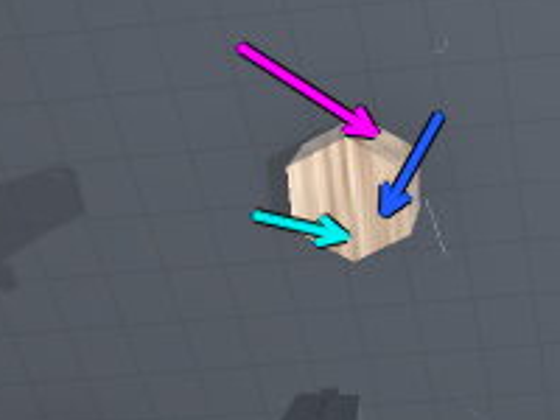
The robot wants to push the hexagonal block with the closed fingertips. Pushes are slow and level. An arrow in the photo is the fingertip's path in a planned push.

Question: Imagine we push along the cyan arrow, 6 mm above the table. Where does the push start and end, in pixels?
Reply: From (256, 215) to (343, 236)

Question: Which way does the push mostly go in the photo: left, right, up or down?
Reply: right

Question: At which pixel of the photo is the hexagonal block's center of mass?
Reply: (356, 188)

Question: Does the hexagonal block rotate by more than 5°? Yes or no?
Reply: Yes
